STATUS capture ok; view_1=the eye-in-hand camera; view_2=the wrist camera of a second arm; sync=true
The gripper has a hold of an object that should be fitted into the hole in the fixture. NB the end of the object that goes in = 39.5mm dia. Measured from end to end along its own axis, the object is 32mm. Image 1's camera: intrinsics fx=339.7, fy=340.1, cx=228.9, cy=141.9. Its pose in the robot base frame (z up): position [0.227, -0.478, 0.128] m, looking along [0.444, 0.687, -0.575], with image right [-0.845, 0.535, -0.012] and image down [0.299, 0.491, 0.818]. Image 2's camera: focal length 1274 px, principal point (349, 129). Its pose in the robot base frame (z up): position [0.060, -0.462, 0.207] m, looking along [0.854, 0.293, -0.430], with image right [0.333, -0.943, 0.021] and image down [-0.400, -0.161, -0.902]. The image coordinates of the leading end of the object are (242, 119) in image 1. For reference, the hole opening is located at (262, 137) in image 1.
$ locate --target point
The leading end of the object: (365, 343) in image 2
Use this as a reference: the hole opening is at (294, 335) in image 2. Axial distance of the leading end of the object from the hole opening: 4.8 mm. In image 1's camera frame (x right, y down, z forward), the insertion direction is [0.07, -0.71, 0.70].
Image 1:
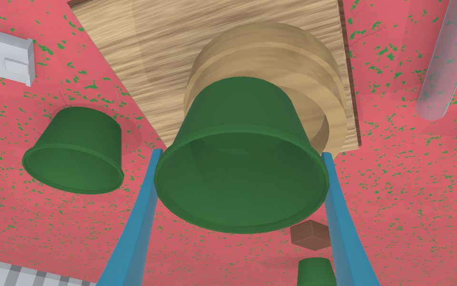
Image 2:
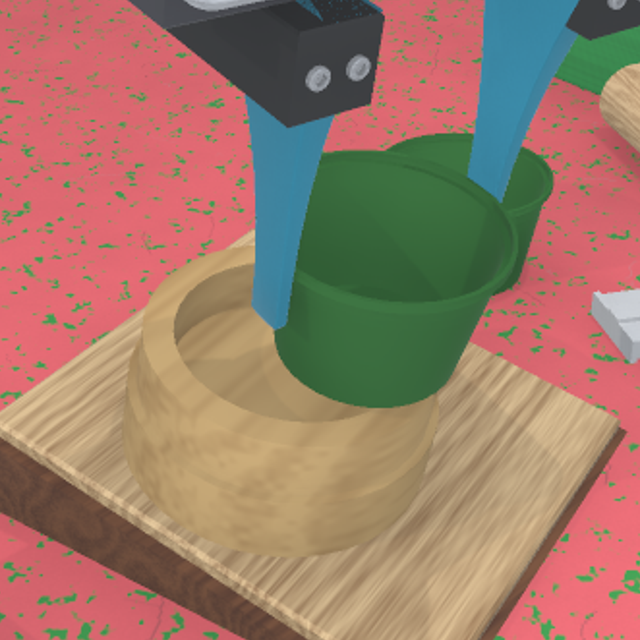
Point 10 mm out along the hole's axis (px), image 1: (262, 155)
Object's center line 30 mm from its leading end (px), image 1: (240, 184)
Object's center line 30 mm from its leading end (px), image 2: (386, 230)
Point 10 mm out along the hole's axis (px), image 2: (301, 300)
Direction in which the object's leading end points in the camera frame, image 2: [-0.13, 0.85, 0.51]
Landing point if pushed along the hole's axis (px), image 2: (361, 360)
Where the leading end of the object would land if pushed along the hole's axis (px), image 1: (242, 111)
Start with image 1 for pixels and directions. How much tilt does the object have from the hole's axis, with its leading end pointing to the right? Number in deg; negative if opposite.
-2
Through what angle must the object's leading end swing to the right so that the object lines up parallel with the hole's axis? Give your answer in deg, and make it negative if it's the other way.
2
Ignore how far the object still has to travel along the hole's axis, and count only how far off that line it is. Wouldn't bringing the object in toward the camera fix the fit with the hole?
No
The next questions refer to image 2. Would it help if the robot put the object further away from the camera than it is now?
Yes
